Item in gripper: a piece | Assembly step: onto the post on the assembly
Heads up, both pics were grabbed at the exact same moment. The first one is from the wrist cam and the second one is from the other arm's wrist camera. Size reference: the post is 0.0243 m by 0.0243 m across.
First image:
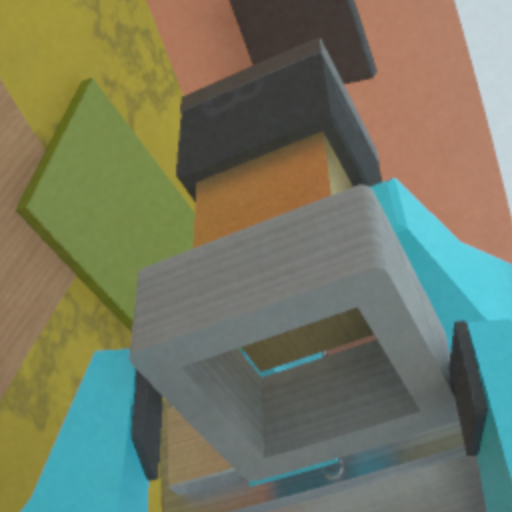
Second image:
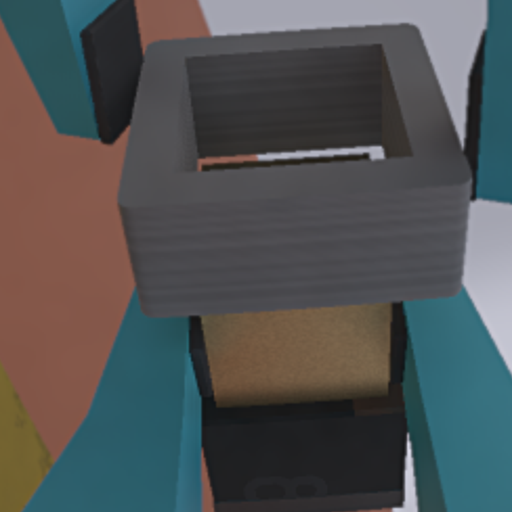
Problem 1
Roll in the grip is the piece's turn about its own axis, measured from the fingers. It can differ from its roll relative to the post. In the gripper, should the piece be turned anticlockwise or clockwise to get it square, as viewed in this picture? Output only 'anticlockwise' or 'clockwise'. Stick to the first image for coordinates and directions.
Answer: clockwise

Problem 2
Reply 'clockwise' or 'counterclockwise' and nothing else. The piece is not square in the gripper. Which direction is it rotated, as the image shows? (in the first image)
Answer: counterclockwise

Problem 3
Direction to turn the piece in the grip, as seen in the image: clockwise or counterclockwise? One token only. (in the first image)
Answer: clockwise

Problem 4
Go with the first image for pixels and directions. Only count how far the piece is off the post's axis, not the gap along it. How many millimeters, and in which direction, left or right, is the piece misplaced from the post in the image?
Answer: 0.7 mm, right

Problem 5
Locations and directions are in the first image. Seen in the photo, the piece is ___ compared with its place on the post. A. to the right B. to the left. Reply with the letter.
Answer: A
